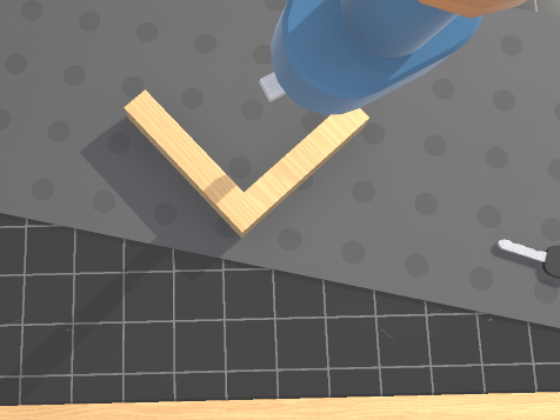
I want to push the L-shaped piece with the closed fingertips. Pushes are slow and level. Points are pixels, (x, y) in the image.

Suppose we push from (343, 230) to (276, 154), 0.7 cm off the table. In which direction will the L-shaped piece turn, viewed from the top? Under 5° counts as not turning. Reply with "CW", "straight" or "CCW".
CCW
